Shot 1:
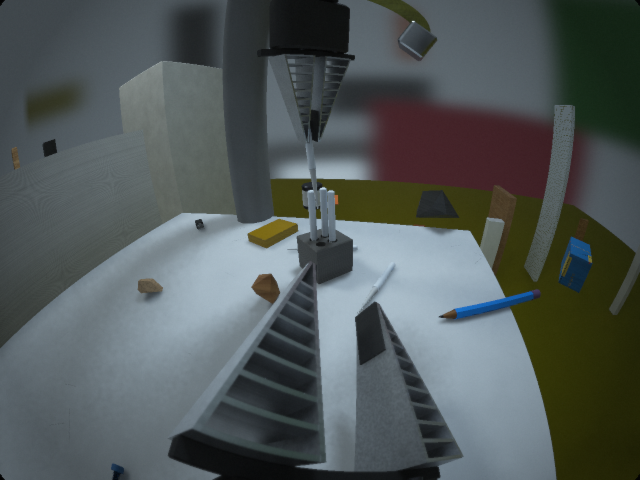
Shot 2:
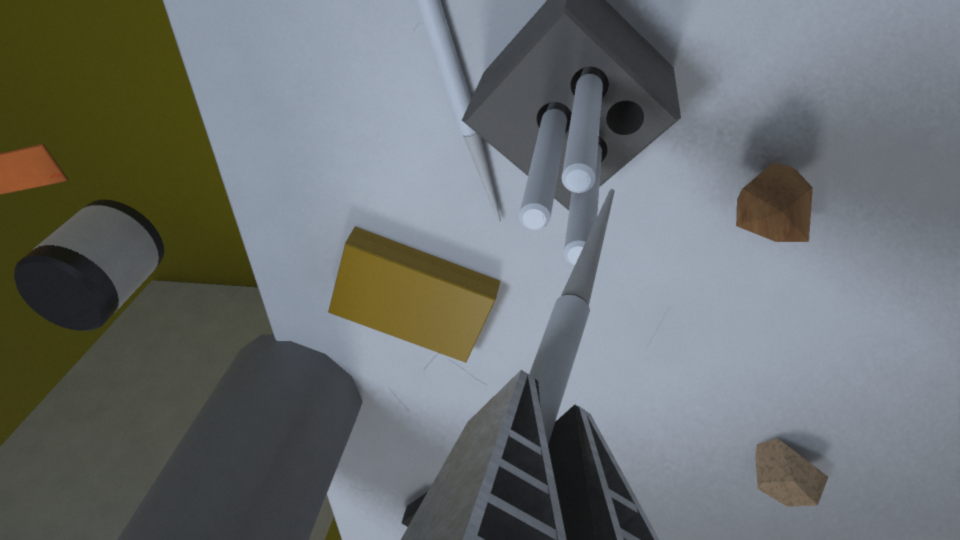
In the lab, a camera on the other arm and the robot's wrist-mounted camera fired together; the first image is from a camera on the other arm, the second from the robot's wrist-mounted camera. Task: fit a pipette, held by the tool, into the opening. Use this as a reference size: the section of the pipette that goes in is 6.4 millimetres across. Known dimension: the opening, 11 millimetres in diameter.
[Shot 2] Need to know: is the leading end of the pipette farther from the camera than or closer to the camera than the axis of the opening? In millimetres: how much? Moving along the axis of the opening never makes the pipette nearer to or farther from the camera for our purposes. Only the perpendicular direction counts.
2.0 mm farther
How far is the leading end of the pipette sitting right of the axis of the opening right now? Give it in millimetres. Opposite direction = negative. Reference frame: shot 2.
-3.0
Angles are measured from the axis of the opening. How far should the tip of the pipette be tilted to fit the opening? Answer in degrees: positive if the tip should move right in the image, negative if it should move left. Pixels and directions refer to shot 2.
-11°
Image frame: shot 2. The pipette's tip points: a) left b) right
b
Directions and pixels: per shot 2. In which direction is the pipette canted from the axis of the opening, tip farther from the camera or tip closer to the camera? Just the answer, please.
closer
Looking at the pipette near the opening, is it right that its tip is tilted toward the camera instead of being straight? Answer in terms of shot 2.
Yes
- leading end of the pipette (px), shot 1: (317, 208)
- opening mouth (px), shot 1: (321, 244)
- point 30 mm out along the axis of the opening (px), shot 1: (319, 218)
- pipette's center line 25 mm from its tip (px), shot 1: (314, 184)
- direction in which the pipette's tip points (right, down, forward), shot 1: [0.13, 0.96, 0.25]
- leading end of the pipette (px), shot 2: (612, 190)
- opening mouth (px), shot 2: (625, 118)
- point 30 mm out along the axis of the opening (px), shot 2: (624, 166)
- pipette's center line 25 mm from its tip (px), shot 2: (589, 257)
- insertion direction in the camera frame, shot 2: [0.17, -0.60, 0.78]
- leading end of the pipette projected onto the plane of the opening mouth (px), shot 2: (614, 124)
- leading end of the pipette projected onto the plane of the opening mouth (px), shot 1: (319, 242)
